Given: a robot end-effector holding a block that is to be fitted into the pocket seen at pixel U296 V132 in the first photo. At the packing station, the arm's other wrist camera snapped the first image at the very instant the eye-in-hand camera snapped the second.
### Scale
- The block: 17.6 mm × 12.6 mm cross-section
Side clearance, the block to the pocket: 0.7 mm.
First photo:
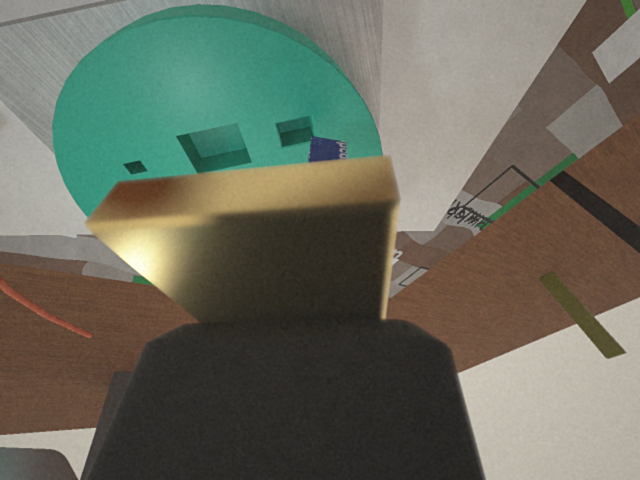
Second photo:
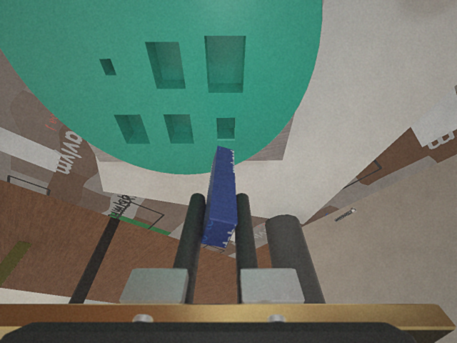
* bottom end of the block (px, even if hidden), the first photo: (326, 149)
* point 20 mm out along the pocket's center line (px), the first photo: (301, 151)
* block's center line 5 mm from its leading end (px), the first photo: (326, 155)
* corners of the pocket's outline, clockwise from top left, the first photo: (276, 124), (311, 116), (315, 140), (282, 147)
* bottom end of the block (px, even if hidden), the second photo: (222, 157)
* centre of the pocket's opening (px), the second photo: (225, 129)
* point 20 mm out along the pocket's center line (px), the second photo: (226, 144)
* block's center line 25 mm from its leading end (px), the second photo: (221, 175)
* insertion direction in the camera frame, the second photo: [-0.01, -0.70, 0.72]
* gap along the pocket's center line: 18 mm
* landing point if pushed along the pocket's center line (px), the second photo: (222, 143)
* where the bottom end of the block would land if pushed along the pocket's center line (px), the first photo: (320, 132)
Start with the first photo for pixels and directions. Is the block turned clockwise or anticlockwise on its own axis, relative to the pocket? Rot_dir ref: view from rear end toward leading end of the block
clockwise
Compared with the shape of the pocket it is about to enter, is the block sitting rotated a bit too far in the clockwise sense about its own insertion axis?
Yes
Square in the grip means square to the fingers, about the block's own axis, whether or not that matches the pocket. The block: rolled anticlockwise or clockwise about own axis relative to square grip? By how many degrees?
17.0° clockwise
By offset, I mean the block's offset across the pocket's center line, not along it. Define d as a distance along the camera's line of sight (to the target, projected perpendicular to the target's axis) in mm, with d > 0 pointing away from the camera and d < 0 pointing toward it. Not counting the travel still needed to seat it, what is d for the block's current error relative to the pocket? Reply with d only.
4
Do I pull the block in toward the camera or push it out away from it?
Pull it in toward the camera, 4 mm.
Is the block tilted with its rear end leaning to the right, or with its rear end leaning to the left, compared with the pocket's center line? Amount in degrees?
11.9° left
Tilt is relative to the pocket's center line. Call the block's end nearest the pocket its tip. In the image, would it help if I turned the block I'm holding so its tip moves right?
No
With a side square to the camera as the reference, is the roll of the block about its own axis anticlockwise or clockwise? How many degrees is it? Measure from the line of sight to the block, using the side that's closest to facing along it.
8.8° clockwise
